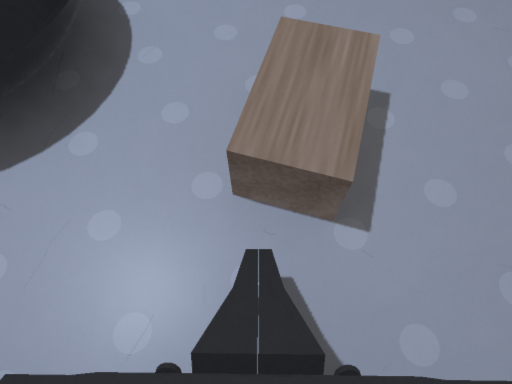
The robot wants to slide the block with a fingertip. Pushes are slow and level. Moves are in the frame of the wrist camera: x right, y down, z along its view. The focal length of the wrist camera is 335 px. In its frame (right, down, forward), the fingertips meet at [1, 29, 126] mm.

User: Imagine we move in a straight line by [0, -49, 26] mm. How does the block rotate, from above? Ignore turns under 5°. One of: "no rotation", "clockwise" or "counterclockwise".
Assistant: clockwise
